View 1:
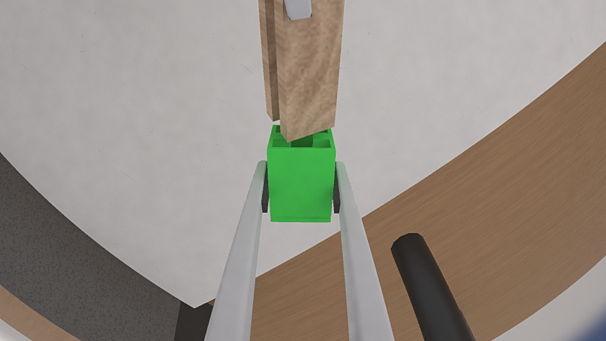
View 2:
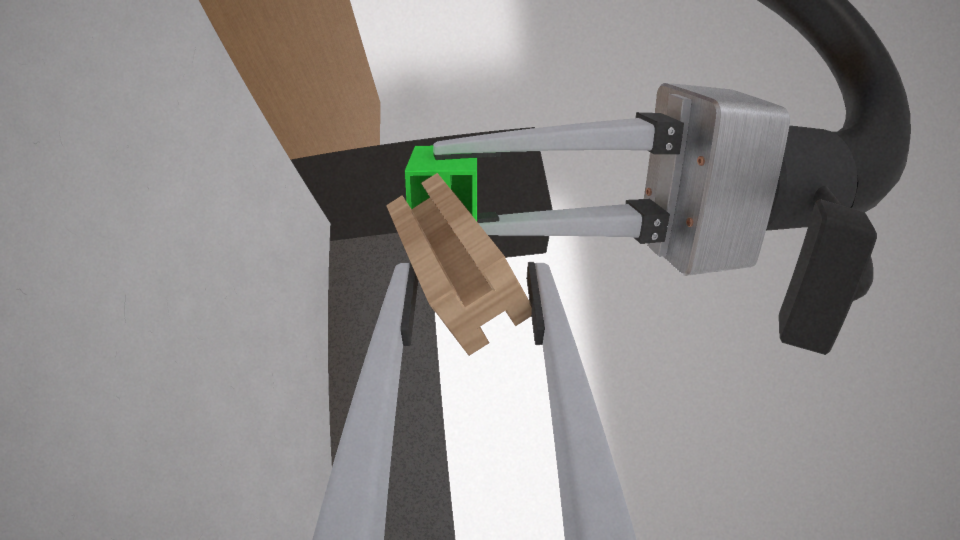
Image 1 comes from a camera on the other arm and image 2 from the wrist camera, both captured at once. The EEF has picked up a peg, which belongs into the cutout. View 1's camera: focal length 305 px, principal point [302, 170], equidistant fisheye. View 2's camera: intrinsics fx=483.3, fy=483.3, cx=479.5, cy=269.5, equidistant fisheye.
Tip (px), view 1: [299, 120]
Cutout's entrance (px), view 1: [301, 135]
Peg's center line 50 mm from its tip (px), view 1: [299, 24]
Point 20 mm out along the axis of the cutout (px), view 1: [301, 96]
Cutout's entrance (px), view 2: [441, 204]
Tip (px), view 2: [426, 211]
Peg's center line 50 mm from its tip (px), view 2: [460, 267]
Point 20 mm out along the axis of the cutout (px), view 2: [438, 223]
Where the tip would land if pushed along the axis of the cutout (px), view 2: [427, 206]
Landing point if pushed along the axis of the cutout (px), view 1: [299, 130]
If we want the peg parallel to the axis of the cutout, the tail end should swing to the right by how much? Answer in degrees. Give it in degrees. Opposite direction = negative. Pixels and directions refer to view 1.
0
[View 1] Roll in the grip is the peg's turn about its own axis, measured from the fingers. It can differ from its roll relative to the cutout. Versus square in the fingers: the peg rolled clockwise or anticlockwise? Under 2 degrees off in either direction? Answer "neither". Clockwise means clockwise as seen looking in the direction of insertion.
Anticlockwise
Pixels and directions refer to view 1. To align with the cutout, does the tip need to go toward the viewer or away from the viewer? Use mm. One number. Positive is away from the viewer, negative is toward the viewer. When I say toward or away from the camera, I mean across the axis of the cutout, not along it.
-6.4
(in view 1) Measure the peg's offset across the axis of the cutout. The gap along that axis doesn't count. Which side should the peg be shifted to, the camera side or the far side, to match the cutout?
The camera side, 6.4 mm.
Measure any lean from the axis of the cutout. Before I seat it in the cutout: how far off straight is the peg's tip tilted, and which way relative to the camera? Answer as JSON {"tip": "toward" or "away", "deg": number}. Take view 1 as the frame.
{"tip": "away", "deg": 18}
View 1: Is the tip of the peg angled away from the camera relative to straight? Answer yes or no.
yes
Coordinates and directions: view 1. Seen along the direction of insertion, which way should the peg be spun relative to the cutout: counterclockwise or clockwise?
It should be spun clockwise.
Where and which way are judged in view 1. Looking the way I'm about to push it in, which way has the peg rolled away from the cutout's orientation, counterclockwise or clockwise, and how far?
Counterclockwise, 27°.
